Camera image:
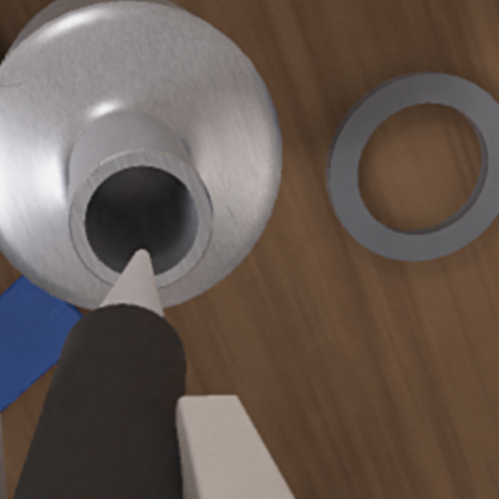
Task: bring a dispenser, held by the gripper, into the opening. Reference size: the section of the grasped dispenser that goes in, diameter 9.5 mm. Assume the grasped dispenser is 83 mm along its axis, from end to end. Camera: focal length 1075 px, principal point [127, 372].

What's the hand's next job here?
Tilt the dispenser's rear end 6 deg to the right, pivoting on its tip. Then slide it straight in.

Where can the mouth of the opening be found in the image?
[141, 222]

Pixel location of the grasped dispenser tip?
[142, 257]

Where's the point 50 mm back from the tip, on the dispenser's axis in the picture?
[113, 421]

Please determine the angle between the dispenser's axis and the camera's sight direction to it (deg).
16 deg

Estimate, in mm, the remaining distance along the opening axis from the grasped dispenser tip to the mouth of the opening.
Can't tell exactly from nearly end-on: about 10 to 26 mm. A look from the side would settle it.

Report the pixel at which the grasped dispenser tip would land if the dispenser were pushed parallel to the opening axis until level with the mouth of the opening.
[134, 222]

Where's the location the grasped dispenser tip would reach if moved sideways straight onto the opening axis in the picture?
[150, 257]
